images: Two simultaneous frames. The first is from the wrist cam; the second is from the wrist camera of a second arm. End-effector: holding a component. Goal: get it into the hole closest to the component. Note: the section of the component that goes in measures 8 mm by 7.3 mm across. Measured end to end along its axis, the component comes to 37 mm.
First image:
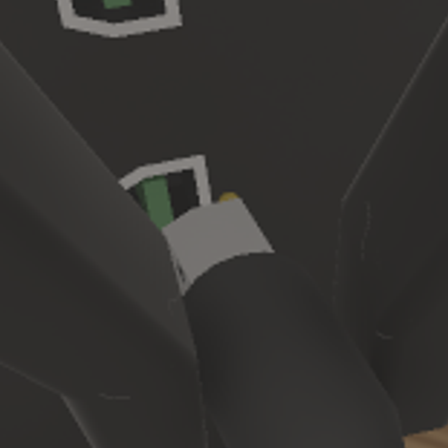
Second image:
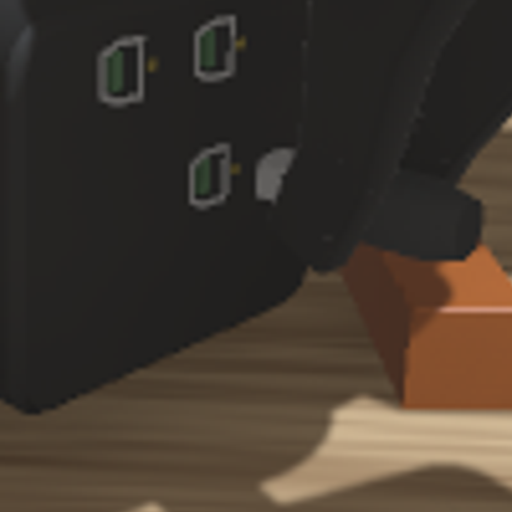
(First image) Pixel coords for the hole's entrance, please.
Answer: (161,214)
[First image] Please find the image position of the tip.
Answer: (205,245)
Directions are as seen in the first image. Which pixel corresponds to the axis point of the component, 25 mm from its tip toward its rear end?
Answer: (298,408)
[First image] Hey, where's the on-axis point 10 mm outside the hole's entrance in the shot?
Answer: (183,271)
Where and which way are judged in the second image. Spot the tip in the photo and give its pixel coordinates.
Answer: (268,175)
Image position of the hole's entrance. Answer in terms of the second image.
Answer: (208,177)
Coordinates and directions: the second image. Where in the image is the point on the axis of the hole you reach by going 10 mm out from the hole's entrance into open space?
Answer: (253,192)
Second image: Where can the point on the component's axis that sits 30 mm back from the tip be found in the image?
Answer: (428,219)
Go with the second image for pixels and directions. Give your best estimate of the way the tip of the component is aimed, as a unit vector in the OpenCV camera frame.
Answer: [-0.76, -0.20, 0.62]
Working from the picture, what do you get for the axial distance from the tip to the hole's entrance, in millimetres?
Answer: 11.1 mm
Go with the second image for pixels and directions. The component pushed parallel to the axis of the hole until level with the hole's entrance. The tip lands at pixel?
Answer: (218,159)
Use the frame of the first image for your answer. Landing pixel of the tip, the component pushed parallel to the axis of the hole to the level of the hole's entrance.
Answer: (180,183)
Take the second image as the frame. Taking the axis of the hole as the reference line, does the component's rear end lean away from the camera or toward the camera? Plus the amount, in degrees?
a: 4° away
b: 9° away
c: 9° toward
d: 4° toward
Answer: a
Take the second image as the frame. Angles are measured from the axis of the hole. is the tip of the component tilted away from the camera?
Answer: no
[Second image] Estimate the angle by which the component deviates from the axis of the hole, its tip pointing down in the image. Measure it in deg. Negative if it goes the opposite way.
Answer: 2
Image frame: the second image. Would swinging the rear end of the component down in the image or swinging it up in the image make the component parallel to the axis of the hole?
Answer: Down
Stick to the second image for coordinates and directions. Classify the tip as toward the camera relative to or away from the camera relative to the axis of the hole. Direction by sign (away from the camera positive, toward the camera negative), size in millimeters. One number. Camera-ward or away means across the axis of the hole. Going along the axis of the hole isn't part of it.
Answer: 0.9
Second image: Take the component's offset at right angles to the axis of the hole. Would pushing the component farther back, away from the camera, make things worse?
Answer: Yes
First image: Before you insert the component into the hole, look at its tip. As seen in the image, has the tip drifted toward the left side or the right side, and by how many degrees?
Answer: The left side, 4 degrees
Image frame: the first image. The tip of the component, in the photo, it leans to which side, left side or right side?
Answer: left
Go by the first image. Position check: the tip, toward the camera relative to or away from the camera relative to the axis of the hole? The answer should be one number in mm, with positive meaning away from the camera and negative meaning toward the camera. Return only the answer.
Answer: -2.5
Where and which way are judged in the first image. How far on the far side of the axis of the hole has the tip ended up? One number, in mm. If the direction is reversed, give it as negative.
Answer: -2.5
